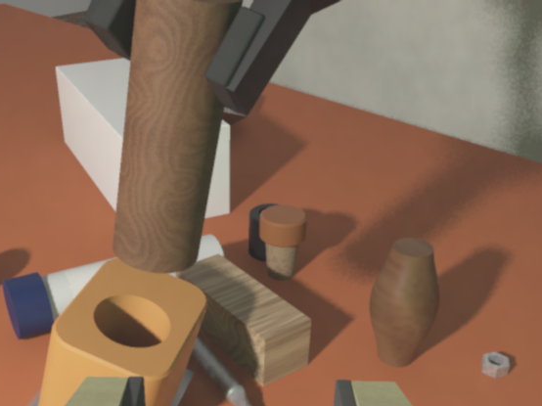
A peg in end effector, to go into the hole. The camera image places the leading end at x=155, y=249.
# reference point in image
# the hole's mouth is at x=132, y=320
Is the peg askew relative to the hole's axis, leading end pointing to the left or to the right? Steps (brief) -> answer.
Leading end at x=155, y=249
50 mm back along its center line: x=178, y=83
If it were straight, that would be at x=198, y=92
The difference has a component of 21.7 px to the left
At about 3.94 px/mm, that's 21.7 / 3.94 = 5.5 mm
Its tail end leans asin(5.5 / 50) = 6° that way, so its leading end points to the right
=> Right
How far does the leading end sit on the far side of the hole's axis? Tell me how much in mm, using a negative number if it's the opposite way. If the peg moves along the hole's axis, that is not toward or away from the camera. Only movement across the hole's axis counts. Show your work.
Leading end at x=155, y=249, hole at x=132, y=320
Gap along the axis ≈ 36.0 mm
Pushed straight in, it lands at x=131, y=338
Its miss has a component of 17.4 px nearer to the camera
Scale that way ≈ 2.0 px/mm
Offset = 17.4 / 2.0 = 8.7 mm
=> -8.7
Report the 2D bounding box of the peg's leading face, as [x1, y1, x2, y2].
[112, 228, 197, 273]
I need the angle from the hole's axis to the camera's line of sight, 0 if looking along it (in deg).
50°
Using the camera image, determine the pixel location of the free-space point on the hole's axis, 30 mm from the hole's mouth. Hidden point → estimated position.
x=151, y=248
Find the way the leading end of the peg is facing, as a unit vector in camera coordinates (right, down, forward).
[-0.16, 0.82, 0.55]
